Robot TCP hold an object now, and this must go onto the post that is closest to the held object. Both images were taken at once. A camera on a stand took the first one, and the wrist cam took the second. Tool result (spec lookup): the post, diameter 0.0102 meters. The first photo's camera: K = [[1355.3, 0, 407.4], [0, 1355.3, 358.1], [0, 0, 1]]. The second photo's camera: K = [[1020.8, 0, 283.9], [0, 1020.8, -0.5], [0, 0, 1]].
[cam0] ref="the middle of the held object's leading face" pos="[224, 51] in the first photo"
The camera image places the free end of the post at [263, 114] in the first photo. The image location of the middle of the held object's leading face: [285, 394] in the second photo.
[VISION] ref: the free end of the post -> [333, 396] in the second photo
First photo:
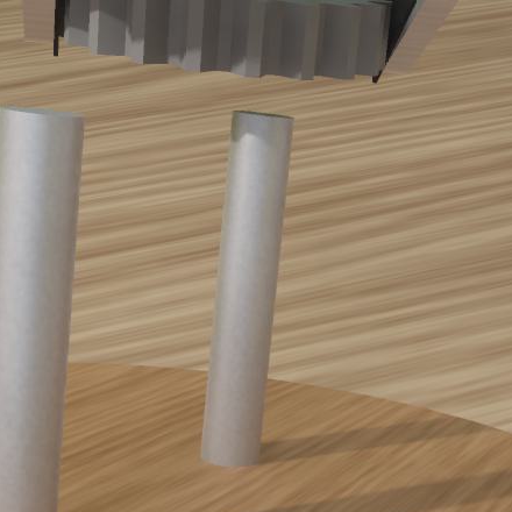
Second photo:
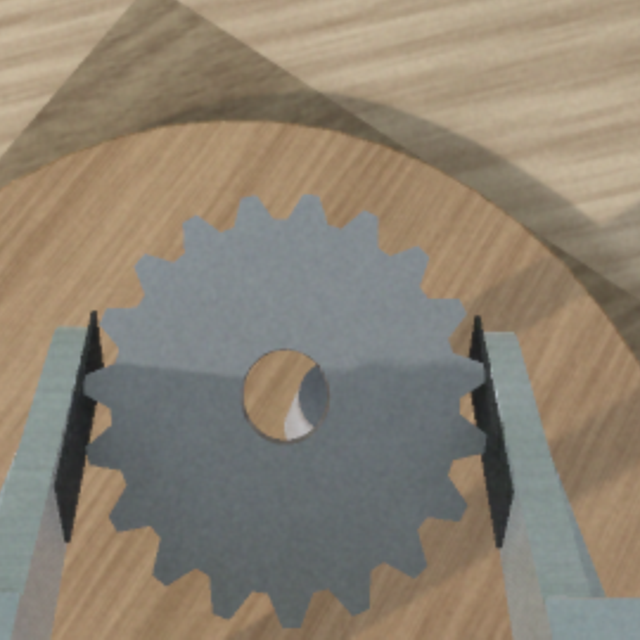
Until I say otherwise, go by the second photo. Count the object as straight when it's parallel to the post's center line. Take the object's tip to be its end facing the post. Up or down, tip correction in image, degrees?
Down 7°
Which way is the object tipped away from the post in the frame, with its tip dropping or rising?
rising
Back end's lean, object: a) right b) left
b
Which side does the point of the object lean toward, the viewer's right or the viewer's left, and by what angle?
The viewer's right, 2°
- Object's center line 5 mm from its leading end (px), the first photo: [226, 19]
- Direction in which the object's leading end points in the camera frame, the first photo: [-0.12, 0.94, 0.33]
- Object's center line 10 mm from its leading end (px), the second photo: [285, 395]
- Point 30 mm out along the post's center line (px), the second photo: [352, 371]
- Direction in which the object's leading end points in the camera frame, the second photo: [0.00, 0.34, 0.94]
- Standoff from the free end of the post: 9 mm
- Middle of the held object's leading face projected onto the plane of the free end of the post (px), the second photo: [283, 400]
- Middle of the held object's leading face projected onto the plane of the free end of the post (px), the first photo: [219, 109]
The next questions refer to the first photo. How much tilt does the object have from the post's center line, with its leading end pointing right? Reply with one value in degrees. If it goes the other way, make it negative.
1
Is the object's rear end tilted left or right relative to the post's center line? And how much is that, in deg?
Left, 1 degree
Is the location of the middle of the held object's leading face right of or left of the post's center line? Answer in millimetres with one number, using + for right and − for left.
-7
